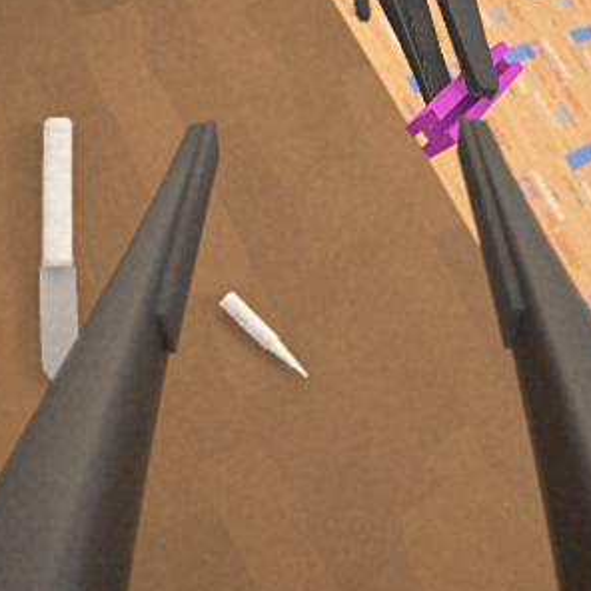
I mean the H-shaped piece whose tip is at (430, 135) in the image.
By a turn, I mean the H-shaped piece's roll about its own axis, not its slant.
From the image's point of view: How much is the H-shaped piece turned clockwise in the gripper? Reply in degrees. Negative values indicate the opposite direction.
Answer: +13

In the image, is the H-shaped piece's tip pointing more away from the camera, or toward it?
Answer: Toward

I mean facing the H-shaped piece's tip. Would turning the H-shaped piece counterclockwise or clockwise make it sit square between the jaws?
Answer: Counterclockwise

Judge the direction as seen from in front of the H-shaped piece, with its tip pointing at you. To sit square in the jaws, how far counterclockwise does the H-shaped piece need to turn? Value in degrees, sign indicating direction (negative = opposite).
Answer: +13

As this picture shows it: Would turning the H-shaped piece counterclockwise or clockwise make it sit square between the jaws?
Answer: Counterclockwise
